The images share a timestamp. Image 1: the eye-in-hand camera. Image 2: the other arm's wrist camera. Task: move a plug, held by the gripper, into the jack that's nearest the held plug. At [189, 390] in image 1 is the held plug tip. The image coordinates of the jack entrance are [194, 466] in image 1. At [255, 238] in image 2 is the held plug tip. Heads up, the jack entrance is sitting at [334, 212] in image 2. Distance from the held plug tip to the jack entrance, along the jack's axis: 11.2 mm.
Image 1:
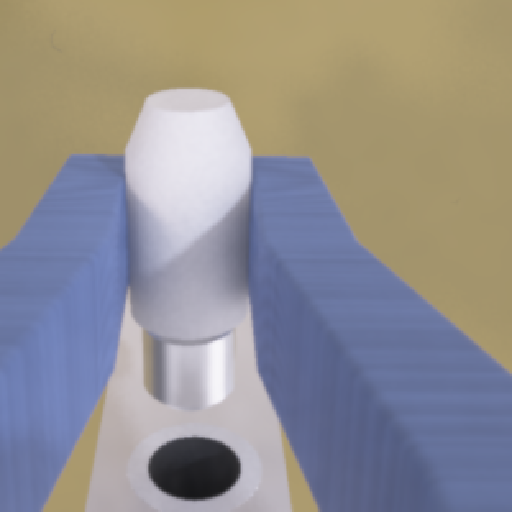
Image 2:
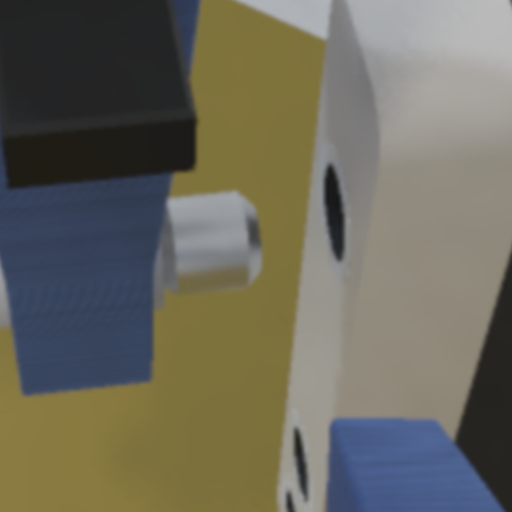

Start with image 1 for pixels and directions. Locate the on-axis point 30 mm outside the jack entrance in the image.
[196, 283]
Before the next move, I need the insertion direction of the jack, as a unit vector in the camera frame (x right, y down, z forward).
[-0.01, 0.96, 0.28]
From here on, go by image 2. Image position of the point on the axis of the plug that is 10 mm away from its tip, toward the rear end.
[183, 246]
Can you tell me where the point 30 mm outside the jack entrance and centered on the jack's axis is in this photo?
[119, 237]
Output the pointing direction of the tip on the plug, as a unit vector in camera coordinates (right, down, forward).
[0.99, -0.11, 0.09]
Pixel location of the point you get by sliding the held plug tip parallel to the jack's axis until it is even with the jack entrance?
[333, 229]
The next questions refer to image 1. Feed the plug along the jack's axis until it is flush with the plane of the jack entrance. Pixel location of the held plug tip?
[189, 454]
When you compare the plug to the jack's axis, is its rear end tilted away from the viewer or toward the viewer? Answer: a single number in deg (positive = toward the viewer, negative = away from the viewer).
1
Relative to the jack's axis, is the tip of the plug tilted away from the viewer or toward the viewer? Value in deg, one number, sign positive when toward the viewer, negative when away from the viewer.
-1
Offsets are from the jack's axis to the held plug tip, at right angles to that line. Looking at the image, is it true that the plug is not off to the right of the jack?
Yes
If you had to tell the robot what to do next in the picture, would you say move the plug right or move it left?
I'd say move it right.
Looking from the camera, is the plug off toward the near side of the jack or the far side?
Far side
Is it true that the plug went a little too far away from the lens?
Yes
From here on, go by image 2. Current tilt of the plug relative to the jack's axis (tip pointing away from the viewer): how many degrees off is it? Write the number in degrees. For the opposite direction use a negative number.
1
